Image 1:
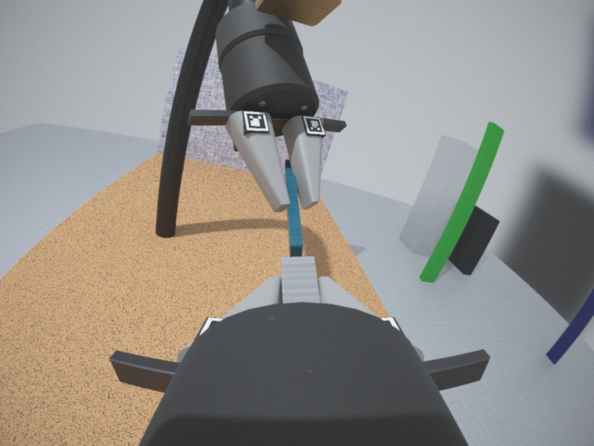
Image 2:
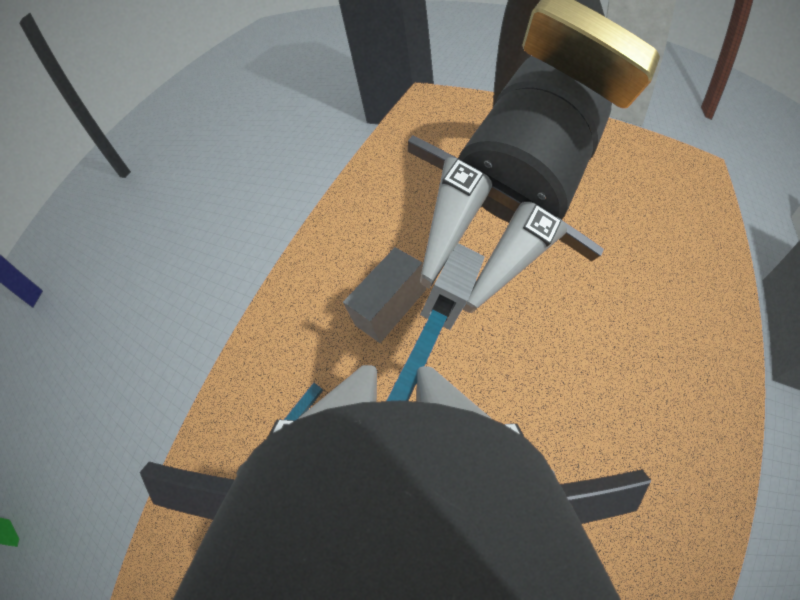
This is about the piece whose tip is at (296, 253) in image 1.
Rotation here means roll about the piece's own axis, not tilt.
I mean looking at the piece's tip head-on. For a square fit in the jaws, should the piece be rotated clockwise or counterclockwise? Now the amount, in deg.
clockwise, 15°

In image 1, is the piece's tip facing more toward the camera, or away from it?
toward

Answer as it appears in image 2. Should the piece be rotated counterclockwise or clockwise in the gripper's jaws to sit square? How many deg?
counterclockwise, 15°

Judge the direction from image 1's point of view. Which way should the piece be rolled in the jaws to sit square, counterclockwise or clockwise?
clockwise
